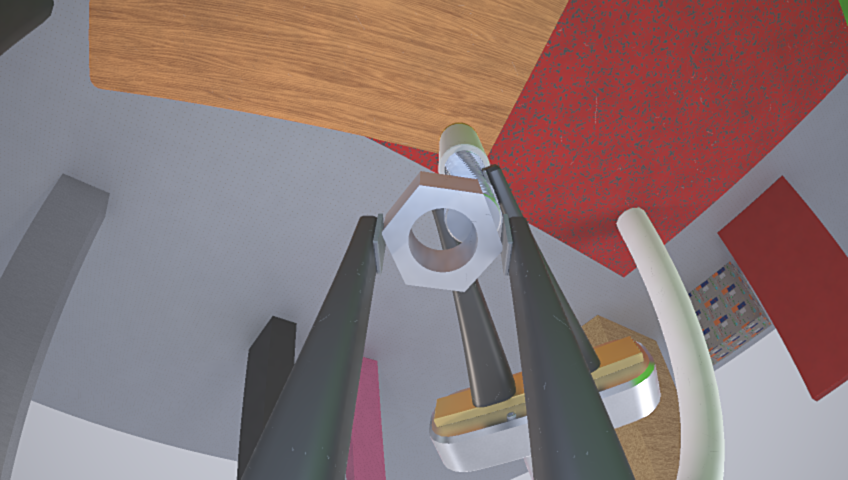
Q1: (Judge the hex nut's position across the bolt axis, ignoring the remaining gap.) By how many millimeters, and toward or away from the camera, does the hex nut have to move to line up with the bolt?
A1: 1.8 mm away from the camera.

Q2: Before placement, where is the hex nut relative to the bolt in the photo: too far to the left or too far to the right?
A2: It's too far to the left.
